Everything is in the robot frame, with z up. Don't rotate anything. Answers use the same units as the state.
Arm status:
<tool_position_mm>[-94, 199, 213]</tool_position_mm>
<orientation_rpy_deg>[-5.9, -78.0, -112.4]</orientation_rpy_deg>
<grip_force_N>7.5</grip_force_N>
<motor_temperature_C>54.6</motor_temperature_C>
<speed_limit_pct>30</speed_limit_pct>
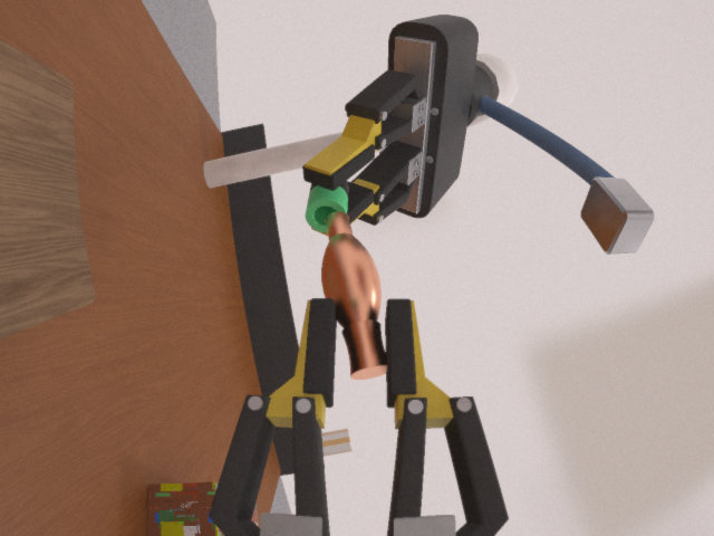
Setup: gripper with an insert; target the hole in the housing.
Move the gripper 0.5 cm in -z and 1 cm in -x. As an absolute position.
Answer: [-104, 199, 208]
